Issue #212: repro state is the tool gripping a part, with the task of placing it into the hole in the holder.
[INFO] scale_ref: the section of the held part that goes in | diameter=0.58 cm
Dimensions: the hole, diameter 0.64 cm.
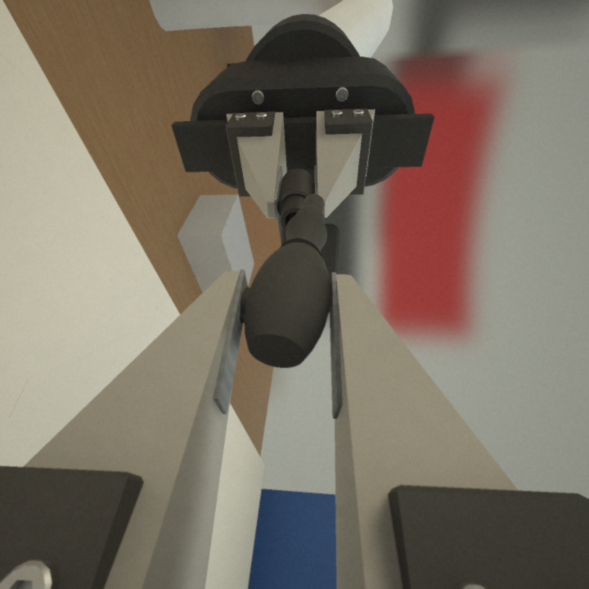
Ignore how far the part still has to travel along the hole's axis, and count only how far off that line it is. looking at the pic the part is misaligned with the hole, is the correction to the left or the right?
to the left

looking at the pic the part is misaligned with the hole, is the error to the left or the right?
to the right

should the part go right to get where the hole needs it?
no

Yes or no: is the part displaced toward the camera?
Yes

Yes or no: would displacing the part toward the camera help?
No

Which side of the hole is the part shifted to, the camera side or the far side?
The camera side, 7 mm.

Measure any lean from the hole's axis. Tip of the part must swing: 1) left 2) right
1

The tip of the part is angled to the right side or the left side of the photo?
It is angled to the right side.

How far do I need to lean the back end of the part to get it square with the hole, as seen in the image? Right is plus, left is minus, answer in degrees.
8°
